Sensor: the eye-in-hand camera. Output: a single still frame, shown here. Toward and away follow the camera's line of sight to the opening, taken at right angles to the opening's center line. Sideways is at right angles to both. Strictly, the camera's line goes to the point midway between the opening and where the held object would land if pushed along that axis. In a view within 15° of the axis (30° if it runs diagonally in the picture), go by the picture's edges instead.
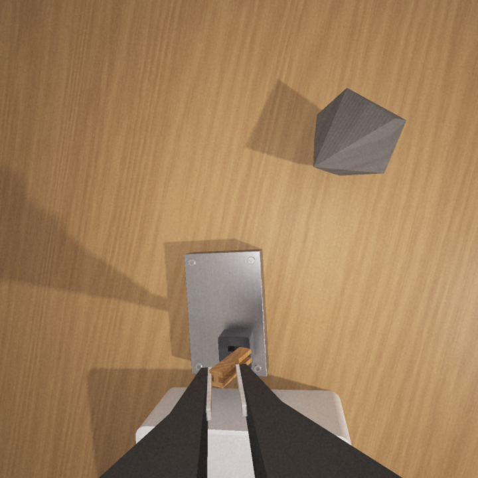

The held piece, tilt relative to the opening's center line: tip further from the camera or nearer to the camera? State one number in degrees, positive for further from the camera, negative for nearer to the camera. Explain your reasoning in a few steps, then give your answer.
Tip at (245, 354)
30 mm back along its center line: (215, 379)
If it were straight, that would be at (234, 382)
The difference has a component of 8.0 px further from the camera
At about 2.02 px/mm, that's 8.0 / 2.02 = 4.0 mm
Its back end leans asin(4.0 / 30) = 8° that way, so its tip points nearer to the camera
=> -8
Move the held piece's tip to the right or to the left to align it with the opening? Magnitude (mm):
6.2 mm left
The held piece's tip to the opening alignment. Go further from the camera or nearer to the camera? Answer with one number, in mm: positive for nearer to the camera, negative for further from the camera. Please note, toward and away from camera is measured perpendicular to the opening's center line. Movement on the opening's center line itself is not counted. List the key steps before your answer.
Tip at (245, 354), opening at (234, 353)
Gap along the axis ≈ 9.3 mm
Pushed straight in, it lands at (248, 347)
Its miss has a component of 11.4 px nearer to the camera
Scale that way ≈ 1.61 px/mm
Offset = 11.4 / 1.61 = 7.1 mm
=> -7.1
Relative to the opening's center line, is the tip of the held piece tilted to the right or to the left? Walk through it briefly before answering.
Tip at (245, 354)
30 mm back along its center line: (215, 379)
If it were straight, that would be at (234, 382)
The difference has a component of 18.6 px to the left
At about 2.18 px/mm, that's 18.6 / 2.18 = 8.5 mm
Its back end leans asin(8.5 / 30) = 16° that way, so its tip points to the right
=> right
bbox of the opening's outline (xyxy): [227, 346, 241, 359]
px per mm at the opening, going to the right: 1.7
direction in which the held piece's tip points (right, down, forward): [0.49, -0.05, 0.87]
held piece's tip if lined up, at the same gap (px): (231, 360)
